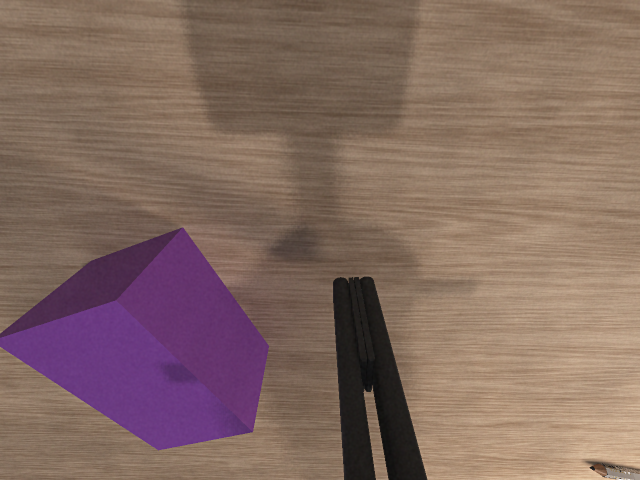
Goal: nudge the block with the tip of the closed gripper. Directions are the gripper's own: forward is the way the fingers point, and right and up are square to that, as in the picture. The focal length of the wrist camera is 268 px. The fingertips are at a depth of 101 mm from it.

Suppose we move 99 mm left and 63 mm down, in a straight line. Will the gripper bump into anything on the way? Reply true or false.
true

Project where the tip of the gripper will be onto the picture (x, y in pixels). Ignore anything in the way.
[153, 391]

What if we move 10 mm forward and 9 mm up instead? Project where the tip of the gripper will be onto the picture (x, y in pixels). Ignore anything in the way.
[350, 256]

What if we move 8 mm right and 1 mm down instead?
[372, 294]

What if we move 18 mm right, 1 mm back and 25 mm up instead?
[409, 233]

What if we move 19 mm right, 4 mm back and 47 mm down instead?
[393, 375]
